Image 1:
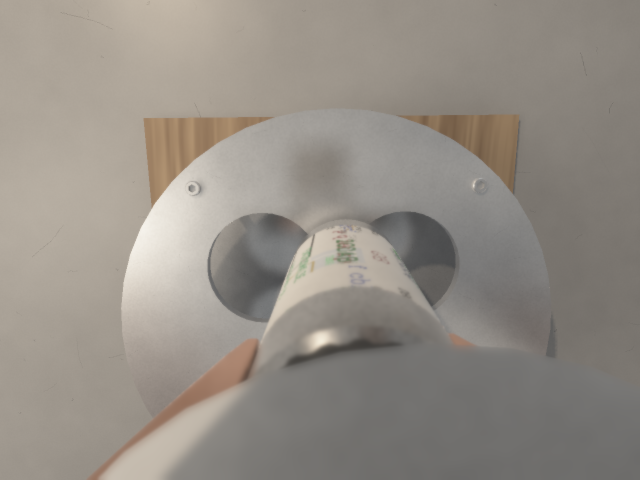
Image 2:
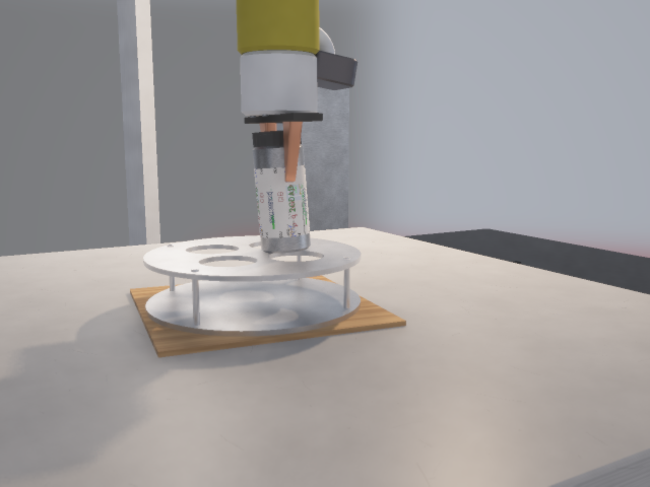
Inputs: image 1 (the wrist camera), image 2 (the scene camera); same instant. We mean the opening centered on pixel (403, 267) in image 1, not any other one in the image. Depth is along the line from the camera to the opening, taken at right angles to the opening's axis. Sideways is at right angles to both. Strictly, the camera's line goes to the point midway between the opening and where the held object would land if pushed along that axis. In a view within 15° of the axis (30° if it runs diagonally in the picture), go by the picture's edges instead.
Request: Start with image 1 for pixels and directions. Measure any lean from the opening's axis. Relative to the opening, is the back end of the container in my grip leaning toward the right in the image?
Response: No
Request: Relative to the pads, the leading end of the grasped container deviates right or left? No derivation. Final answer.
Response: Right
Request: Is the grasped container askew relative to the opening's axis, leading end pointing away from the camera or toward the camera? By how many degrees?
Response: Toward, 2°
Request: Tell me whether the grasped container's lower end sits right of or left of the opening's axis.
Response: Left
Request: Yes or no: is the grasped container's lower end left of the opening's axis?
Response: Yes
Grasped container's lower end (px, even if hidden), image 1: x=344, y=270
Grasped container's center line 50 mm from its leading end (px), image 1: x=350, y=331
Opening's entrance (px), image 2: x=296, y=255
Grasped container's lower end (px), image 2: x=286, y=249
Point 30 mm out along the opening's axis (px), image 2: x=295, y=220
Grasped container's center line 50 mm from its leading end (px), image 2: x=281, y=191
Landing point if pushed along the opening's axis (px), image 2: x=286, y=251
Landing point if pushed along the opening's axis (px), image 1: x=344, y=268
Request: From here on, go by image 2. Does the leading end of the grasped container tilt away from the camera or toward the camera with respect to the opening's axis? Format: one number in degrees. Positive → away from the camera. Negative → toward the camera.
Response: -1
